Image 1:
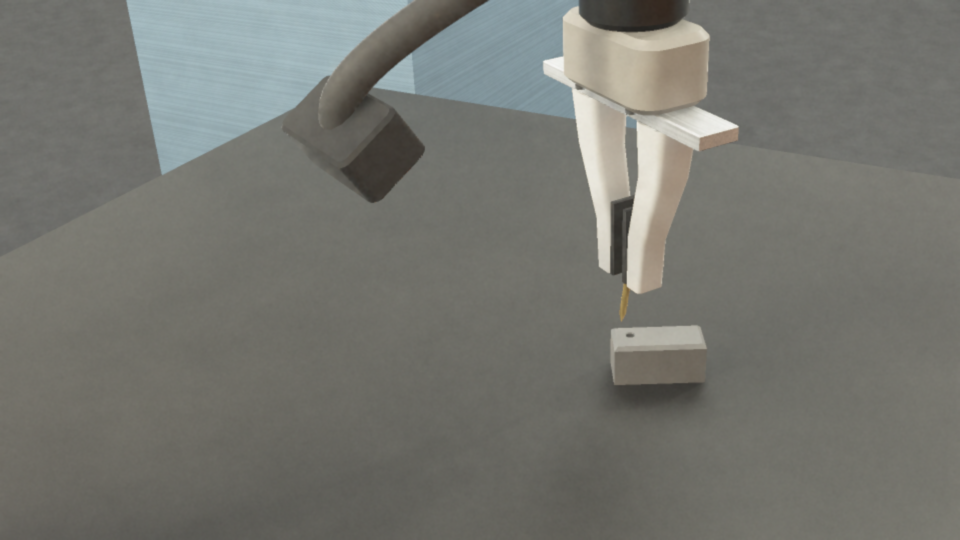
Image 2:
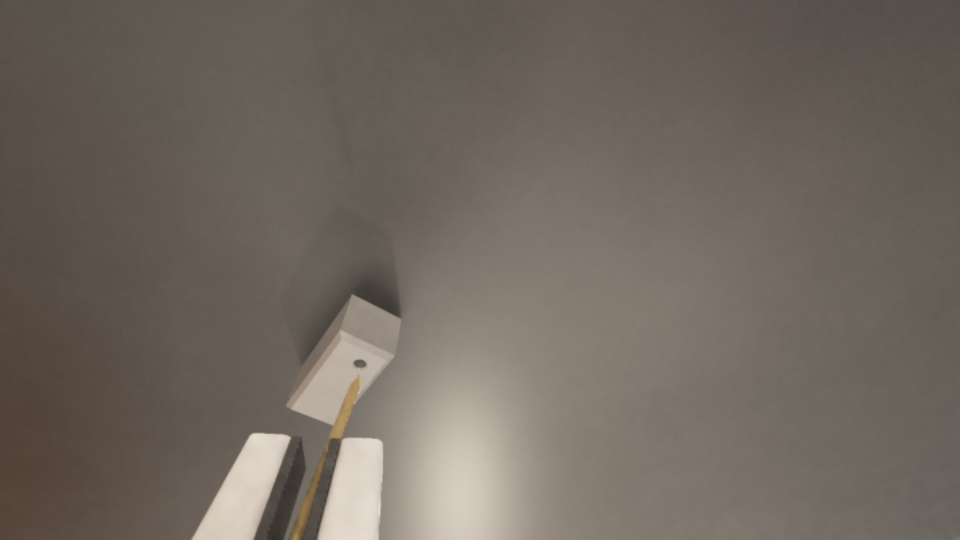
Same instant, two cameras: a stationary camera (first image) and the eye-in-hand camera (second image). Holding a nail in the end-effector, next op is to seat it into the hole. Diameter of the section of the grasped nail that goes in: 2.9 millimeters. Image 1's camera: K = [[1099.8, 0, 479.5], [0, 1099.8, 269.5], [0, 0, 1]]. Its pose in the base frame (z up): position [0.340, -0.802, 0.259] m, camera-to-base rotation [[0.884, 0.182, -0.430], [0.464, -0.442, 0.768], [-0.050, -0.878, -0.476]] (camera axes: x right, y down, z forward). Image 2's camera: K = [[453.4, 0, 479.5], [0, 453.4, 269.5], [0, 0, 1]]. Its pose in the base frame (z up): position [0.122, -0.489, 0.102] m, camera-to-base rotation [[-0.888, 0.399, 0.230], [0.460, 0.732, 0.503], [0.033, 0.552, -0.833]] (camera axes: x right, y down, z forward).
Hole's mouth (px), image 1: (630, 334)
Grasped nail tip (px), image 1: (621, 321)
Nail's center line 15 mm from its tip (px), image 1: (626, 292)
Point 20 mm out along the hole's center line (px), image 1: (630, 295)
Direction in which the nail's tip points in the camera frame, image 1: [-0.06, 0.84, 0.54]
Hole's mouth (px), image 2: (359, 364)
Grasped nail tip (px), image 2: (359, 375)
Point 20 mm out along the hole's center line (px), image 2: (345, 419)
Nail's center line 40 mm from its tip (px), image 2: (302, 521)
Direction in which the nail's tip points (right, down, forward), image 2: [0.09, -0.59, 0.80]
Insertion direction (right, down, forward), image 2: [-0.03, -0.55, 0.83]
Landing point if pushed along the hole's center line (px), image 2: (364, 356)
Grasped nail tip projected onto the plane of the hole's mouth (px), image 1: (621, 335)

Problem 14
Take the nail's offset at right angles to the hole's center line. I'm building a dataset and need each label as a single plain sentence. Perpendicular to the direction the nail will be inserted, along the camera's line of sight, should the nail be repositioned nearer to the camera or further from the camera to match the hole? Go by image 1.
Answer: It should be repositioned further from the camera.

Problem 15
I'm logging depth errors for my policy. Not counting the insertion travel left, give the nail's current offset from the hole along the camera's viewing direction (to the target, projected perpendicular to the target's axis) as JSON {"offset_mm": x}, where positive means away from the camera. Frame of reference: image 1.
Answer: {"offset_mm": -1}

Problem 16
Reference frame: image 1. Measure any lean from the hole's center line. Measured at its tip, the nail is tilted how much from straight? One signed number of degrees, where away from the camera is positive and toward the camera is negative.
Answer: +3°

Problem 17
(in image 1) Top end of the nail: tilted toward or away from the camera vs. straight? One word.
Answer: toward

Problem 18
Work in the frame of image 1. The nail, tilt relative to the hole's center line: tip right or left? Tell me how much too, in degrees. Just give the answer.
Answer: Left, 7°

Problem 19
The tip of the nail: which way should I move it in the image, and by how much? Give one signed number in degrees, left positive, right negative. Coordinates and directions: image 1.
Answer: -7°
